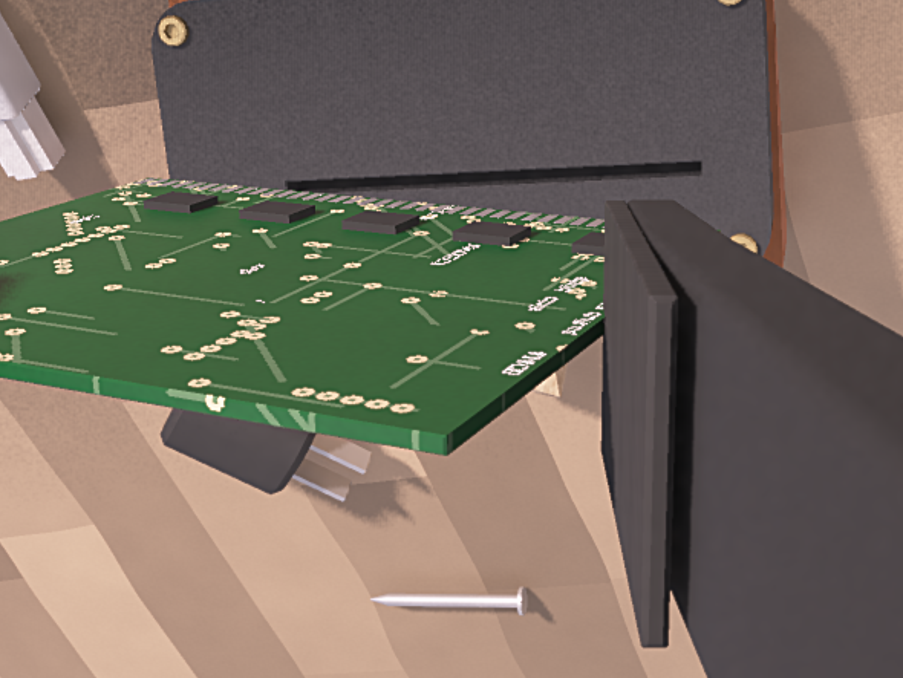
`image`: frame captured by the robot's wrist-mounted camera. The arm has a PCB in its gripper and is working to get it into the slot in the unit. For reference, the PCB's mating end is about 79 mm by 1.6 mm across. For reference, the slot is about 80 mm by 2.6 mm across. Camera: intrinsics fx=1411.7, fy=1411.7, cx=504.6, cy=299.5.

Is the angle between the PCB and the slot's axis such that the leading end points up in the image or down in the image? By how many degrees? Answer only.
Up, 2°
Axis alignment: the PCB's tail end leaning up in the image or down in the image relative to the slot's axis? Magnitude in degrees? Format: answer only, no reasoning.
Down, 2°
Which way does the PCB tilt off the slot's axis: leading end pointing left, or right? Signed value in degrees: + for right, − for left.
13
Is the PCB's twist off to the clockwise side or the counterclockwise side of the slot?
clockwise
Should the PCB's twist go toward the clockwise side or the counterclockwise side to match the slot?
counterclockwise
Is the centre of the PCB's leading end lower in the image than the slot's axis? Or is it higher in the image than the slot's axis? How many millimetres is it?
Higher, 12.4 mm
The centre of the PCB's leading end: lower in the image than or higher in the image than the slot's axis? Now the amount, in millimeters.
Higher, 12.4 mm
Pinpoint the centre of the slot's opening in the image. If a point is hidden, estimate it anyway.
(486, 179)
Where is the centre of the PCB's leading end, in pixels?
(408, 207)
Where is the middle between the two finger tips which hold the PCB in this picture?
(215, 328)
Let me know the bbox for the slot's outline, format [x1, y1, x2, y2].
[290, 161, 697, 194]
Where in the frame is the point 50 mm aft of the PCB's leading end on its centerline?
(142, 321)
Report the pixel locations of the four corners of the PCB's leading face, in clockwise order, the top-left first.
(160, 178), (706, 228), (705, 242), (161, 189)
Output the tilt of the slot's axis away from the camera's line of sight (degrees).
16°
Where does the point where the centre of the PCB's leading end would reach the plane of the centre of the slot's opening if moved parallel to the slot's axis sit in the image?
(549, 114)
